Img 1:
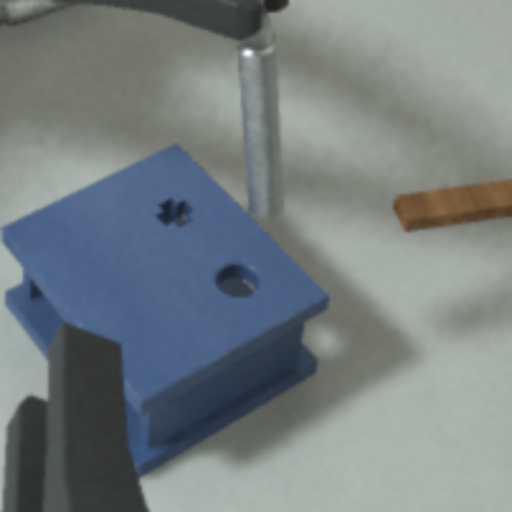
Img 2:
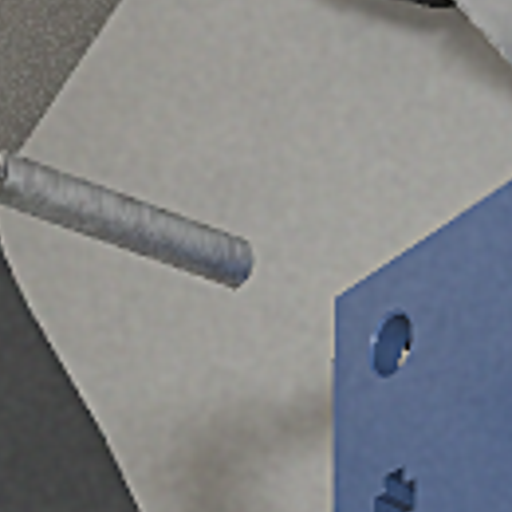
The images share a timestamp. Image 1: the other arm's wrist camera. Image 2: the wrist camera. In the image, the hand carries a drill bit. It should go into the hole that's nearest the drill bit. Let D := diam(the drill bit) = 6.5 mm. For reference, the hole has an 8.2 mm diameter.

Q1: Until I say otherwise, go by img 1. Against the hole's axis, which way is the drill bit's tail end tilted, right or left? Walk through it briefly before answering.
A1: Leading end at [266, 209]
30 mm back along its center line: [258, 78]
If it were straight, that would be at [281, 91]
The difference has a component of 24.5 px left
At about 5.89 px/mm, that's 24.5 / 5.89 = 4.2 mm
Its tail end leans asin(4.2 / 30) = 8° that way, so its leading end points right
So: Left

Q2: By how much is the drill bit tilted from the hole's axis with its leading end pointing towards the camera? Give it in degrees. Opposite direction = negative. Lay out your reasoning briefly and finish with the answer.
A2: Leading end at [266, 209]
30 mm back along its center line: [258, 78]
If it were straight, that would be at [281, 91]
The difference has a component of 12.3 px farther from the camera
At about 3.91 px/mm, that's 12.3 / 3.91 = 3.1 mm
Its tail end leans asin(3.1 / 30) = 6° that way, so its leading end points closer to the camera
So: 6
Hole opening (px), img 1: [237, 279]
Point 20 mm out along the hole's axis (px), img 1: [245, 210]
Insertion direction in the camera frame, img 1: [0.01, 0.77, 0.64]
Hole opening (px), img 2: [389, 343]
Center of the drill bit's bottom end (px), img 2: [242, 265]
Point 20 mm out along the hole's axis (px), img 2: [258, 274]
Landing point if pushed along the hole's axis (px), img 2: [375, 334]
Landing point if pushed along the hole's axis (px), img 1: [257, 281]

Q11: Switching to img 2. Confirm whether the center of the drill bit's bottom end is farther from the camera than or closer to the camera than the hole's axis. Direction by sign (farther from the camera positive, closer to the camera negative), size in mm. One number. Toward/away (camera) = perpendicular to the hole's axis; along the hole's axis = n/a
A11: 3.9

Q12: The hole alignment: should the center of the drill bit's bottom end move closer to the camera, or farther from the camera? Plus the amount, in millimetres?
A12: Closer, 3.9 mm

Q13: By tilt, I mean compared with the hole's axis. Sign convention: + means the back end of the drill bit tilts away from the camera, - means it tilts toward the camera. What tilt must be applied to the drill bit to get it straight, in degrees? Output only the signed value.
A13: +7

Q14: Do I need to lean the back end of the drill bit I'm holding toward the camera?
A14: No.

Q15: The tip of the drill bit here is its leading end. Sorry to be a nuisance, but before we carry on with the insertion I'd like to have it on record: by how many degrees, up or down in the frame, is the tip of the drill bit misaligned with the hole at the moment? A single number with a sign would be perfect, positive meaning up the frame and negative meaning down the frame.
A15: +7°
